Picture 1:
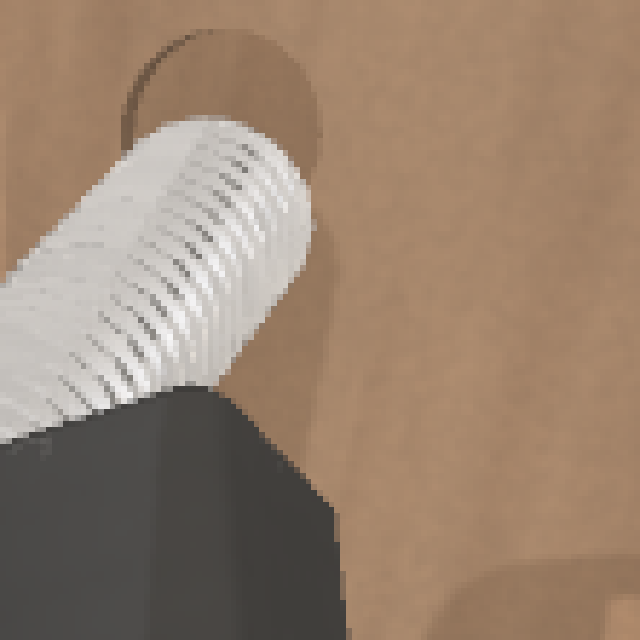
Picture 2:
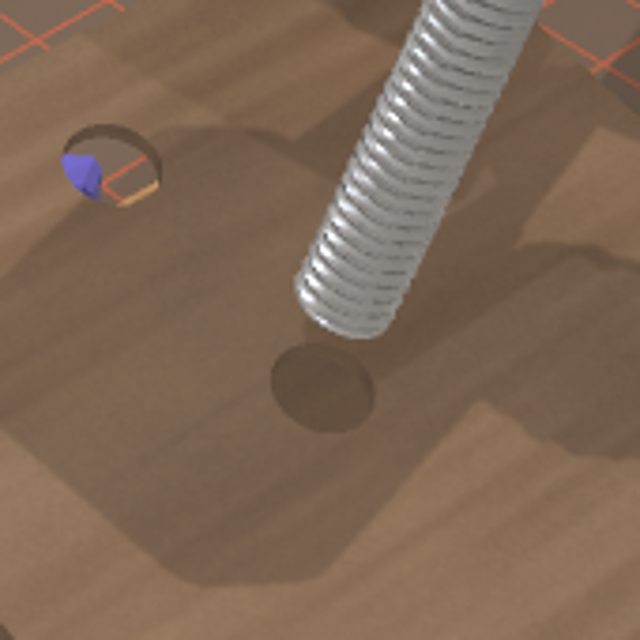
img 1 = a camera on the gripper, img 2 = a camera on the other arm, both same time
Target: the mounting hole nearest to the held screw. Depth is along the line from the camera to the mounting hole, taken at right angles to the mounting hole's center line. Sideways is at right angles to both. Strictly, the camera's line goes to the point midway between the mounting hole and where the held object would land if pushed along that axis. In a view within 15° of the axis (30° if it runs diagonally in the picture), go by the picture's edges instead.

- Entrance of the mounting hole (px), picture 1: [218, 136]
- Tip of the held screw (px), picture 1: [211, 217]
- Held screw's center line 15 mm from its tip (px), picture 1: [109, 335]
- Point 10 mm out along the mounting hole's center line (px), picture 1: [155, 151]
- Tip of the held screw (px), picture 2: [342, 303]
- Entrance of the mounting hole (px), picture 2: [322, 387]
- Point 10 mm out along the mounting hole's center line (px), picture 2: [344, 324]
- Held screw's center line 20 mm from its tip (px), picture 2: [415, 146]
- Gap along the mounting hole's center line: 8.1 mm
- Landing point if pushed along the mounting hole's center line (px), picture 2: [324, 355]
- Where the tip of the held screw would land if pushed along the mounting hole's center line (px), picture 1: [259, 201]
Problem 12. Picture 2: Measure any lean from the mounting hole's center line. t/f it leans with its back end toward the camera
false
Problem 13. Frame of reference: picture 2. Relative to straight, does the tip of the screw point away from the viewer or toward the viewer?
toward
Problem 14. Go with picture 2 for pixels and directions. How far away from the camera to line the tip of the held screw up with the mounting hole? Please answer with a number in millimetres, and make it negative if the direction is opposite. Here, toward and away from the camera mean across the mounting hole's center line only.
-3.7
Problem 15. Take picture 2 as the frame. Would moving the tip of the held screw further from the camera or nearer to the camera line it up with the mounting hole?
Nearer
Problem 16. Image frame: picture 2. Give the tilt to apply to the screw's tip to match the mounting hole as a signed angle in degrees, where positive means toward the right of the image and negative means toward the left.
+5°
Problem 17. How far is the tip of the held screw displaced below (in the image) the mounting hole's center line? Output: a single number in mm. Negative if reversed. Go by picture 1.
3.6
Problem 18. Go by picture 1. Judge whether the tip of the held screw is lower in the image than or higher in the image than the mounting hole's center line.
Lower
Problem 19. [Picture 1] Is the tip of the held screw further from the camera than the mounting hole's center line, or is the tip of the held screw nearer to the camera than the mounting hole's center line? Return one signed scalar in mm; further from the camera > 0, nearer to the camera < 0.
-1.3
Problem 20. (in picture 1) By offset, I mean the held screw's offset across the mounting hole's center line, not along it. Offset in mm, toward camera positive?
1.3 mm
